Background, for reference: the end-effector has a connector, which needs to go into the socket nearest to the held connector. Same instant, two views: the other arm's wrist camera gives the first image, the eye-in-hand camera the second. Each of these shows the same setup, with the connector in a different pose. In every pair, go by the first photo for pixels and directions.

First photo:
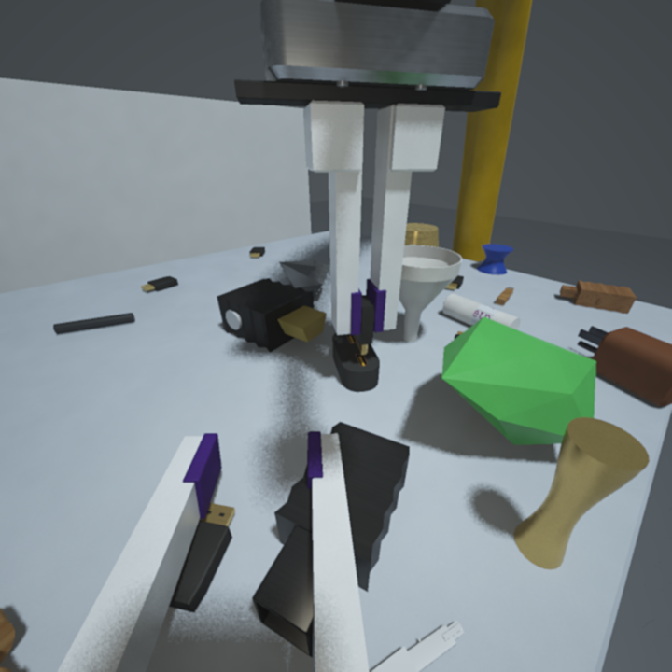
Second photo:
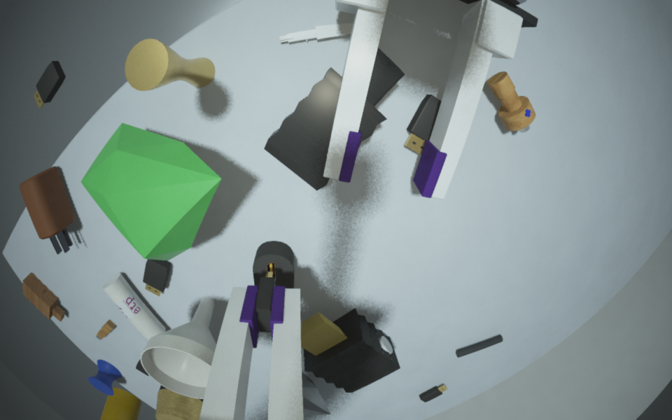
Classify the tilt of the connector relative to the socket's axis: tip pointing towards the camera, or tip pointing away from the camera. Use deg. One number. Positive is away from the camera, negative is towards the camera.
0
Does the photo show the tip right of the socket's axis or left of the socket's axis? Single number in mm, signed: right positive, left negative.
0.0
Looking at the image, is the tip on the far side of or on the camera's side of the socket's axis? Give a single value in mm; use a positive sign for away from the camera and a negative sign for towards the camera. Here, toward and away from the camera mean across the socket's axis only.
0.0
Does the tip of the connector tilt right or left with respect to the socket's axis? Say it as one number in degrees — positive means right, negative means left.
0
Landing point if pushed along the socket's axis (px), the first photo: (361, 359)
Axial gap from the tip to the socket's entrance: 9.1 mm

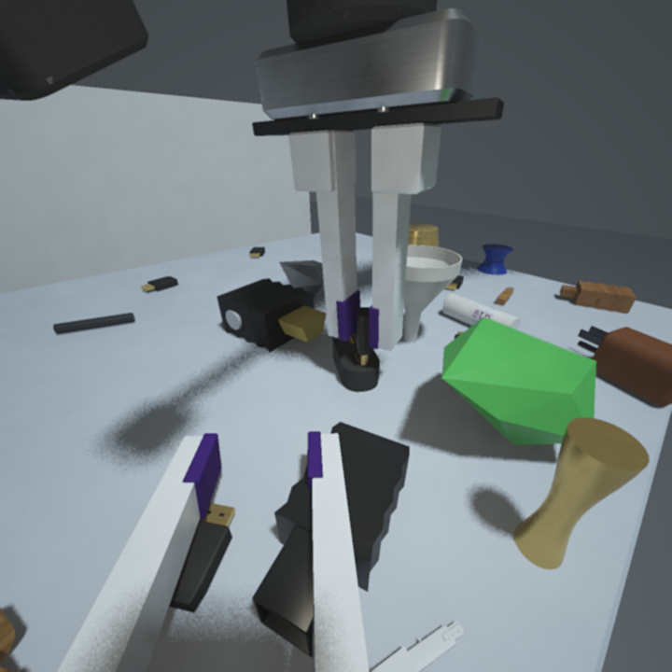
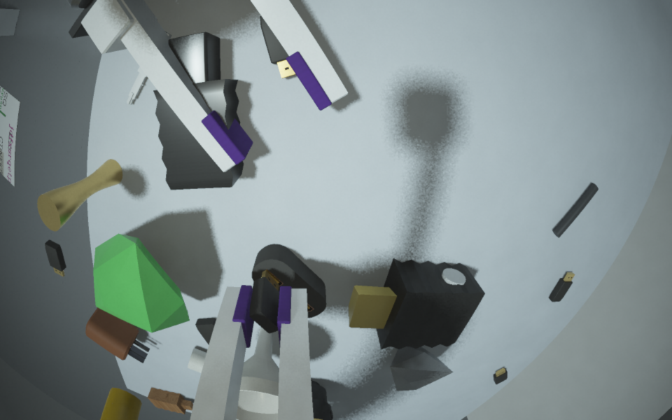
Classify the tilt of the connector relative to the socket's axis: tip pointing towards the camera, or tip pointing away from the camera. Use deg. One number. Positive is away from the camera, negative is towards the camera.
-4
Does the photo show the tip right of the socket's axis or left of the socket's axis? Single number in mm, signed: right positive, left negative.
1.3
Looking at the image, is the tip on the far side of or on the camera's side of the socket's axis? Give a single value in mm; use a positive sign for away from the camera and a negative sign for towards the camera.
-1.0
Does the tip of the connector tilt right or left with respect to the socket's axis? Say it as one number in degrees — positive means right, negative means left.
1
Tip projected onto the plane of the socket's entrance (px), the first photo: (363, 360)
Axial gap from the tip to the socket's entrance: 0.6 mm

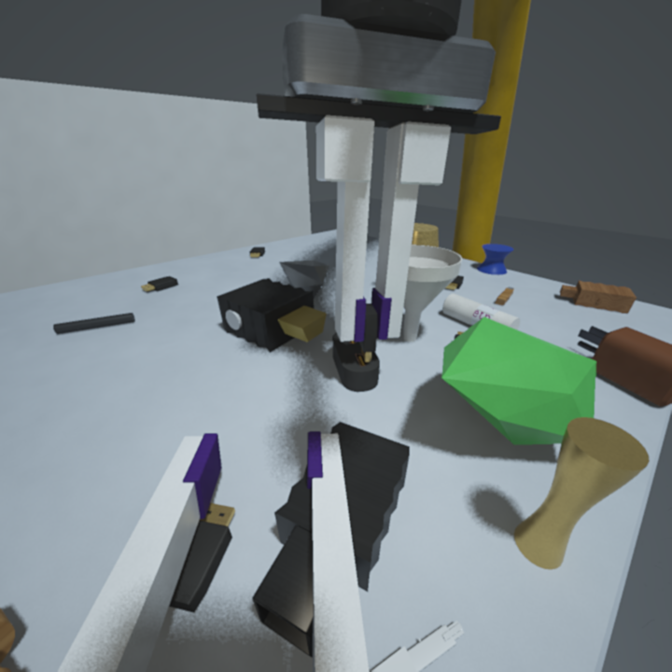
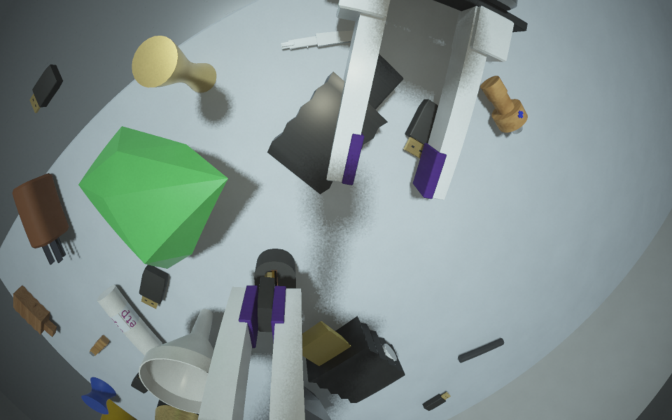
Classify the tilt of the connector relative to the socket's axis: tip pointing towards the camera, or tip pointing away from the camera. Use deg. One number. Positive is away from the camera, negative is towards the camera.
-2
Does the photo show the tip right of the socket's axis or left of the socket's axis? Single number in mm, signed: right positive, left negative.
3.1
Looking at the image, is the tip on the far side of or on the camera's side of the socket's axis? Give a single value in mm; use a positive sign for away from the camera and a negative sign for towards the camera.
-0.3
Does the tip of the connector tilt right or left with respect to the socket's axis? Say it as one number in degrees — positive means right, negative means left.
1
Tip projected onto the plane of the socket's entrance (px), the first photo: (366, 360)
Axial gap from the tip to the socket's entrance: 3.2 mm

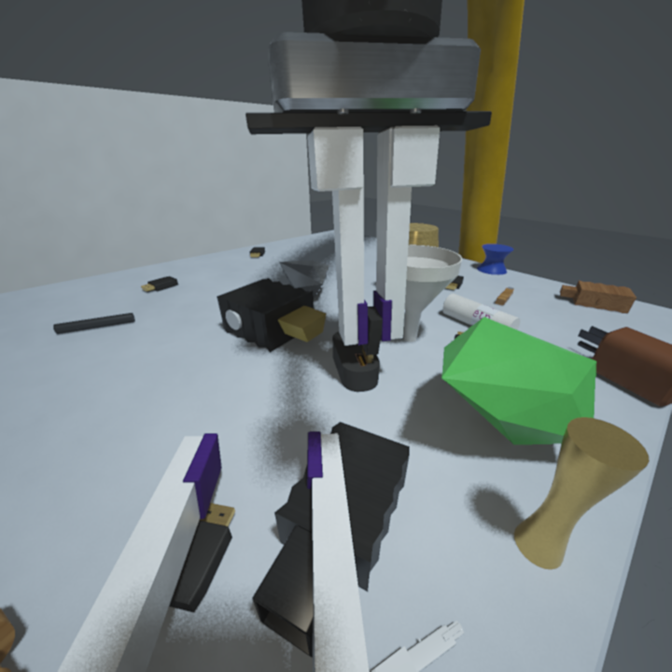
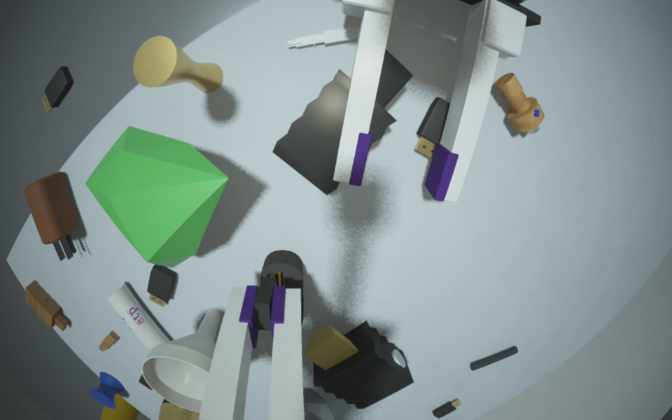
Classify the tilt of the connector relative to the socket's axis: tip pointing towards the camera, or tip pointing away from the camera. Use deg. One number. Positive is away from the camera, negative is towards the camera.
4
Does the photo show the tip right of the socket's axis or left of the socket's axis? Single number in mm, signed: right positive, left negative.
4.1
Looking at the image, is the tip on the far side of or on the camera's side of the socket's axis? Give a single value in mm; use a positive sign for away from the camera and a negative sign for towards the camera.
2.7
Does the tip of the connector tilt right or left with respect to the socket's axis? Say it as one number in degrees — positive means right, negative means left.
-3
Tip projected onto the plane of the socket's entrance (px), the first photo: (367, 357)
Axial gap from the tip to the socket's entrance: 0.7 mm
